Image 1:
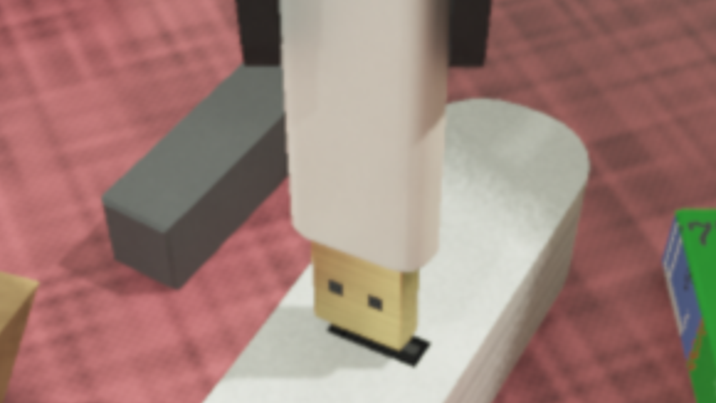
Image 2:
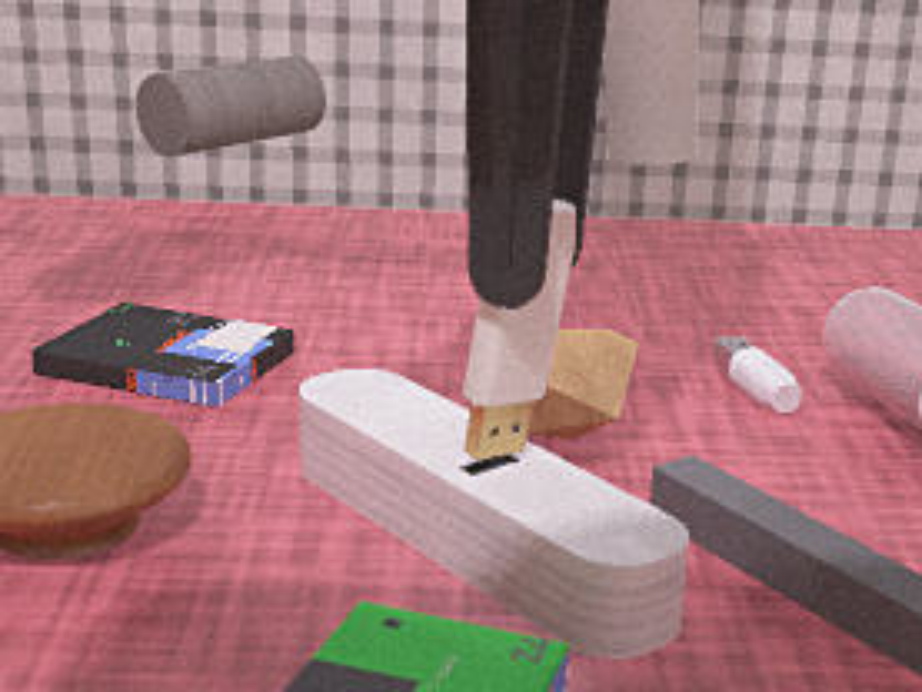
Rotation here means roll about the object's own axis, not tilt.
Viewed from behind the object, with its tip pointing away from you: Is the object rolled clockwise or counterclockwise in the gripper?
clockwise
